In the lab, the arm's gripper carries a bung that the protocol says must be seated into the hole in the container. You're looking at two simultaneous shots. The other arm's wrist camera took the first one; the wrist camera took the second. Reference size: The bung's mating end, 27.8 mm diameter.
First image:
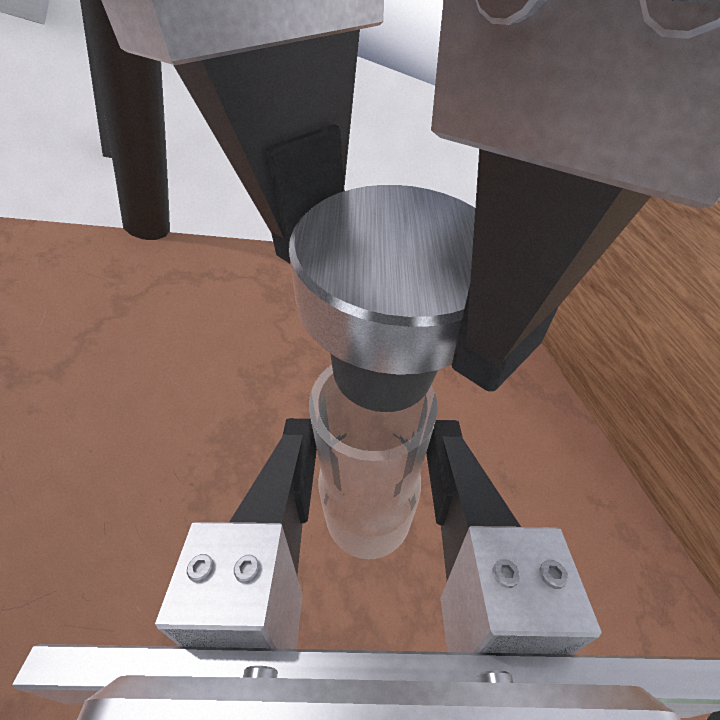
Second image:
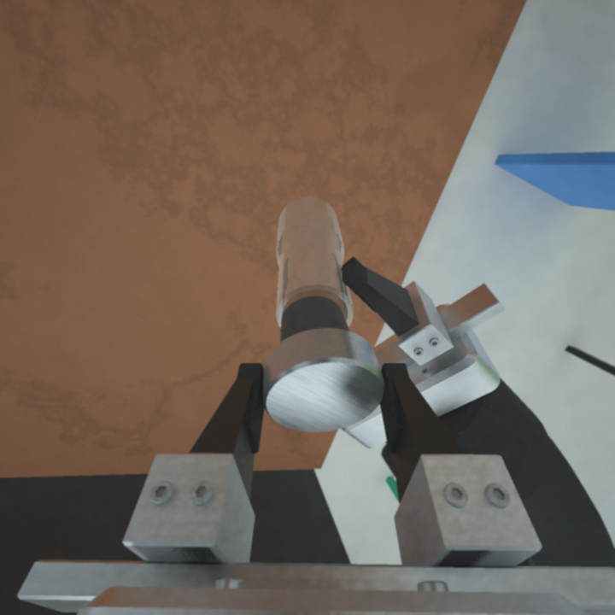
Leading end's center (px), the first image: (382, 368)
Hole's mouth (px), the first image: (372, 400)
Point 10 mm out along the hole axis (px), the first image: (373, 377)
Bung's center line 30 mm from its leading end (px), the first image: (396, 275)
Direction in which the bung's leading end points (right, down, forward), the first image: [-0.04, 0.60, 0.80]
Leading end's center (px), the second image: (312, 320)
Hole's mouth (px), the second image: (315, 316)
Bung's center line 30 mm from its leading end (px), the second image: (322, 380)
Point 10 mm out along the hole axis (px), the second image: (316, 332)
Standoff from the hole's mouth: 8.3 mm
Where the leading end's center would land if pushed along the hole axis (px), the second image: (311, 307)
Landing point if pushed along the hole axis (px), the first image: (381, 387)

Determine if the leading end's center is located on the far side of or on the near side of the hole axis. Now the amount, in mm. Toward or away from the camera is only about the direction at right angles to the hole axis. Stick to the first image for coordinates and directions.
Far side, 4.5 mm

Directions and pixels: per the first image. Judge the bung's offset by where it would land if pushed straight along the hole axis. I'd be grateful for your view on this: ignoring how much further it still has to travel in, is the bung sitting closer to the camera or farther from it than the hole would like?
farther

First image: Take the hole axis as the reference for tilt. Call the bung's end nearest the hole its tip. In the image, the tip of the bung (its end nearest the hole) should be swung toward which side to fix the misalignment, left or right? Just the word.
right

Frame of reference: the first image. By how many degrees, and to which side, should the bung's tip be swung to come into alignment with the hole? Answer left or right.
3 degrees, right

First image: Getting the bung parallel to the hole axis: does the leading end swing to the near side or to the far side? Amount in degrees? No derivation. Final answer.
Near side, 2°

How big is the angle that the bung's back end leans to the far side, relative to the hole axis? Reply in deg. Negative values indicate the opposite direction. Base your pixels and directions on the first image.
-2

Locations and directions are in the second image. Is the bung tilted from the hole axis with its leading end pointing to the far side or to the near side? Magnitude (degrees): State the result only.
0°

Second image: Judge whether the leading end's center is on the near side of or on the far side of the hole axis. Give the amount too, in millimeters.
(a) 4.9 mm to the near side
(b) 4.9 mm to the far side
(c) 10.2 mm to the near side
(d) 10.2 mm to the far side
a

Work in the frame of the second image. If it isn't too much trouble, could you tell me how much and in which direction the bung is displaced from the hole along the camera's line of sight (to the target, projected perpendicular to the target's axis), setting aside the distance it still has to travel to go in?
4.9 mm toward the camera

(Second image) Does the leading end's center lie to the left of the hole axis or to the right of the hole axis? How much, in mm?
Left, 1.2 mm
